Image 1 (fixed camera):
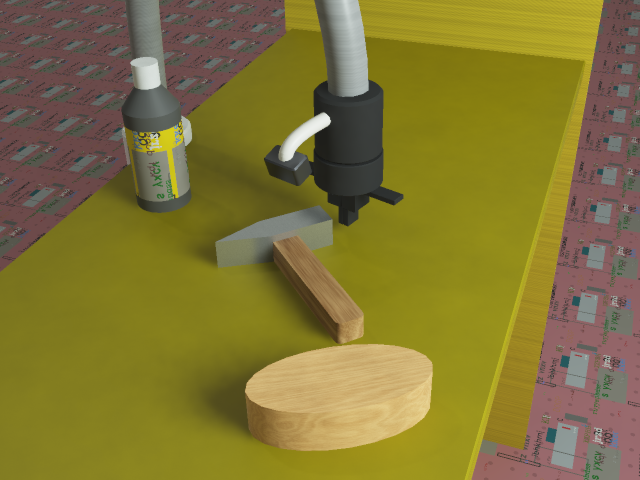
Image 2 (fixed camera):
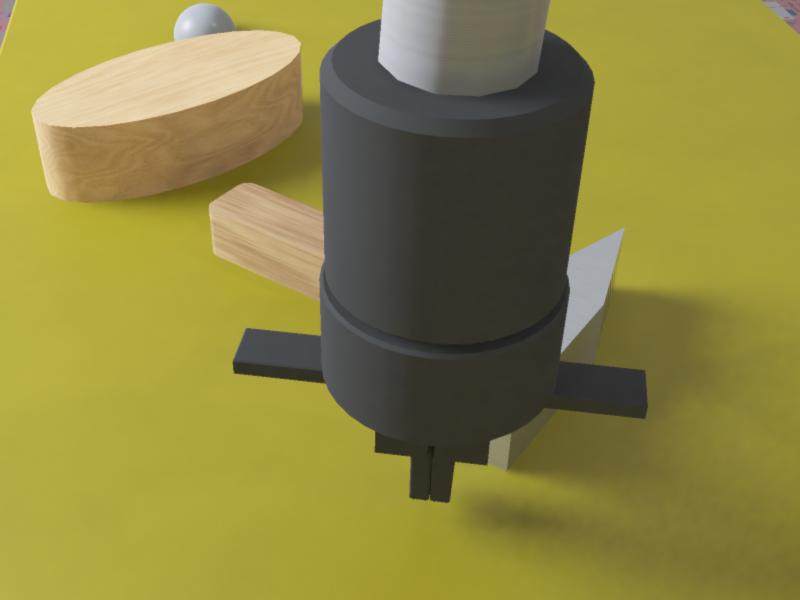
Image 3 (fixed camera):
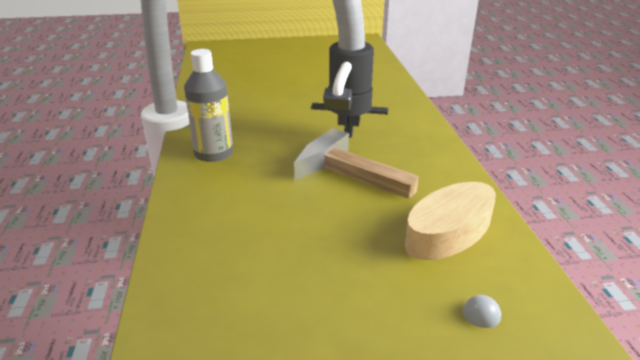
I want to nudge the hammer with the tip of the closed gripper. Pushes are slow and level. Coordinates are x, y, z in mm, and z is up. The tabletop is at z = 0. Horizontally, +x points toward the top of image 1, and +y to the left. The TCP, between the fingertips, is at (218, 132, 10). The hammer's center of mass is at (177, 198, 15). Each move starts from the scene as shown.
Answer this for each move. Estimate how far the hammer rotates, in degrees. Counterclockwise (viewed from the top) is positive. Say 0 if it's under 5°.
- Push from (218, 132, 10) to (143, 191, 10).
-31
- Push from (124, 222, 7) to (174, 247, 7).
-32
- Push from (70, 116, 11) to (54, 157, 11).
-17
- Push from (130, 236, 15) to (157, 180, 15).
35
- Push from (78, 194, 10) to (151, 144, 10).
55
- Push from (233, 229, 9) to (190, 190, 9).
-16
